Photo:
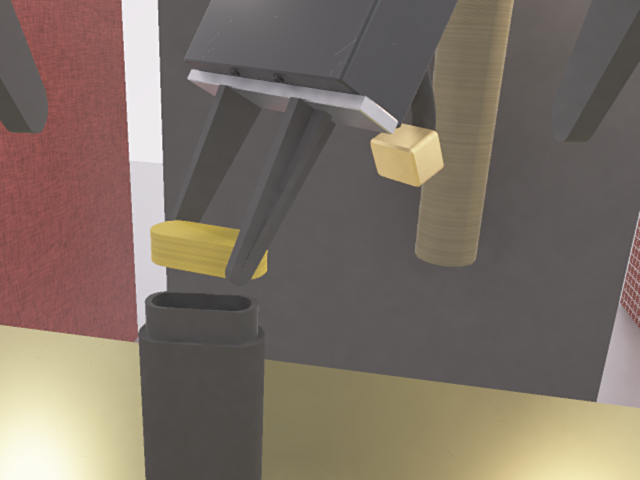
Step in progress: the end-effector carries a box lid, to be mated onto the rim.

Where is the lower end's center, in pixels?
[208, 264]

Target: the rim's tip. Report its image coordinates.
[202, 301]

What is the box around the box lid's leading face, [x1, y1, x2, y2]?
[152, 250, 266, 280]

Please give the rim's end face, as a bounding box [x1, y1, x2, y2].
[144, 291, 258, 312]

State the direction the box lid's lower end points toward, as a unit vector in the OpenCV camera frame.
[-0.05, 0.95, 0.32]

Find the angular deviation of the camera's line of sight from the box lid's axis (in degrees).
69°

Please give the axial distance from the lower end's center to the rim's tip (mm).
16 mm

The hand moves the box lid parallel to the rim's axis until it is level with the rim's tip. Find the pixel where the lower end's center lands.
[208, 295]

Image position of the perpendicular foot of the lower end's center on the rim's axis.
[201, 269]

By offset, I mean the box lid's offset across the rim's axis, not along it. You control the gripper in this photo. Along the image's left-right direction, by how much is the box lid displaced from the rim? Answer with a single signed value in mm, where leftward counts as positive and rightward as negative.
-3 mm

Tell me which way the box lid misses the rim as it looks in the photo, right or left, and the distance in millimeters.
Right, 3 millimeters

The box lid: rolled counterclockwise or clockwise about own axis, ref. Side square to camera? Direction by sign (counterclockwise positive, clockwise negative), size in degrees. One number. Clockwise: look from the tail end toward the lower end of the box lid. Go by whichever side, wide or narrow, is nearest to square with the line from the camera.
-29

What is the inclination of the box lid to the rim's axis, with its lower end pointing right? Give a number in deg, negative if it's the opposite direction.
0

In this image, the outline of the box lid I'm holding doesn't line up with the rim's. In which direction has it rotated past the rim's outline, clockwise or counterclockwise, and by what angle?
Clockwise, 18°.

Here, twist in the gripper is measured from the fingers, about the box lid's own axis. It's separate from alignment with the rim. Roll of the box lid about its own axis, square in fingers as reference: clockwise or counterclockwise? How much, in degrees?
counterclockwise, 31°

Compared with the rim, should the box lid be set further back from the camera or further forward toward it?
Further forward
